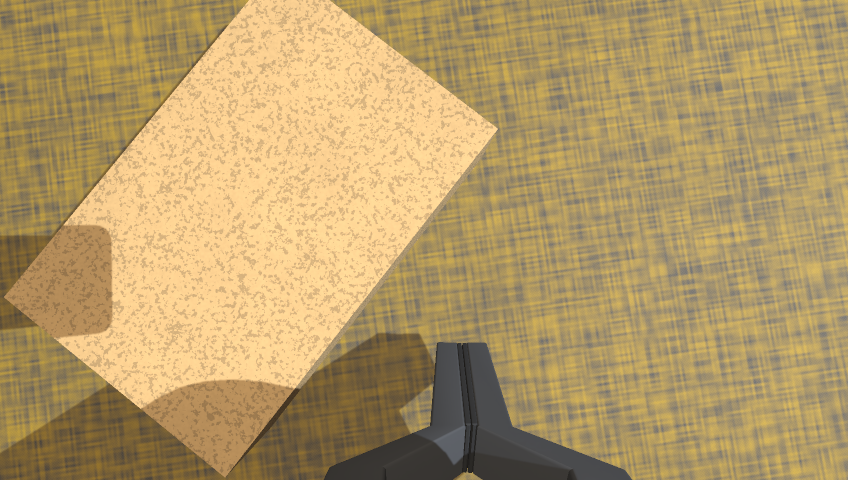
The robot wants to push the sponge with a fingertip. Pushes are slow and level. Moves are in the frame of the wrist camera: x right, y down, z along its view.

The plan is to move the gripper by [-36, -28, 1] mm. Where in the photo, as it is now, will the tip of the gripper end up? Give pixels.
[325, 259]

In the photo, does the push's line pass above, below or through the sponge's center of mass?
Through it

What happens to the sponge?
It slides along with almost no turn.

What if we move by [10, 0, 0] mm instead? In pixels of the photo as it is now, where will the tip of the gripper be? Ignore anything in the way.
[497, 365]
